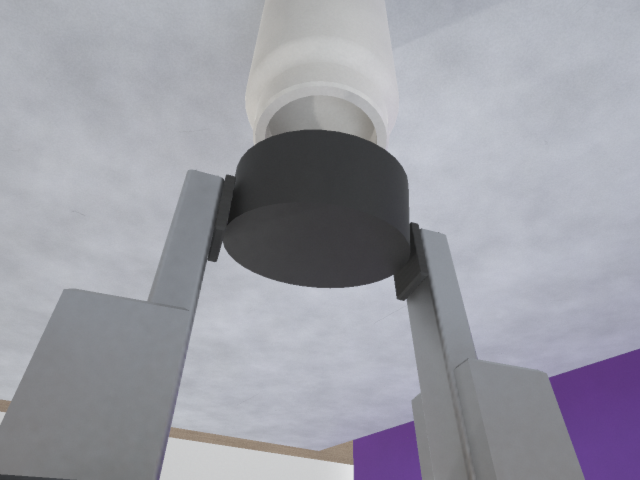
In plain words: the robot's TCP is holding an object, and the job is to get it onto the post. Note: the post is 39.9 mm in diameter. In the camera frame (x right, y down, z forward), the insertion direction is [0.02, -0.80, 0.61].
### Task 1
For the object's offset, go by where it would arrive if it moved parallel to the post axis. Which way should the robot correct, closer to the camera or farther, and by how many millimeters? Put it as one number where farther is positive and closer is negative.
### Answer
+1.7 mm

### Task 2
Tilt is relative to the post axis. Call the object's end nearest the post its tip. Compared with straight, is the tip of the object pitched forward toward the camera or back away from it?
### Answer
The tip is pitched forward toward the camera.

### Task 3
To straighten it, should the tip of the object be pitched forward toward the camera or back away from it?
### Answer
The tip should be pitched back away from the camera.

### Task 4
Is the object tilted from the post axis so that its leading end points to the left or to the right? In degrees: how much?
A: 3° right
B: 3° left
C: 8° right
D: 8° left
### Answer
A

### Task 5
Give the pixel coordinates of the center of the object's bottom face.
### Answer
(321, 188)

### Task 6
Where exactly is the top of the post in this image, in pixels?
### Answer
(320, 143)

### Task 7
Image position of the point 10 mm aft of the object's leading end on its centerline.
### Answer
(318, 221)

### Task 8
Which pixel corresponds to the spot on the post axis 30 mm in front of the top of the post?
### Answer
(318, 223)

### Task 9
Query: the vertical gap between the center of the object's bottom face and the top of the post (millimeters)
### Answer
19.5

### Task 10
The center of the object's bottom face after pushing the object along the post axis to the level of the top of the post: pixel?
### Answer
(322, 139)

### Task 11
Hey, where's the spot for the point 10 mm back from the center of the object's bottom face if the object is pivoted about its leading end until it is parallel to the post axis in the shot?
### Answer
(320, 217)

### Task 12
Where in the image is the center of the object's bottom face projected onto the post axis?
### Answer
(319, 192)
